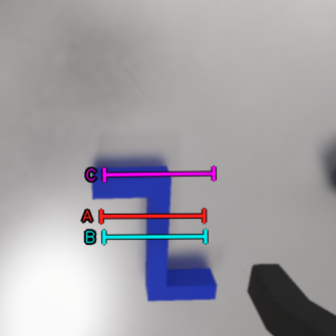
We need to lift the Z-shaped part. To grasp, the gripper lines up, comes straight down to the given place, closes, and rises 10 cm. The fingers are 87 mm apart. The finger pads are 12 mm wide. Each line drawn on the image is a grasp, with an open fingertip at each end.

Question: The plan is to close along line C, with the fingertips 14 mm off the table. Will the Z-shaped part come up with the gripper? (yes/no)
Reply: no
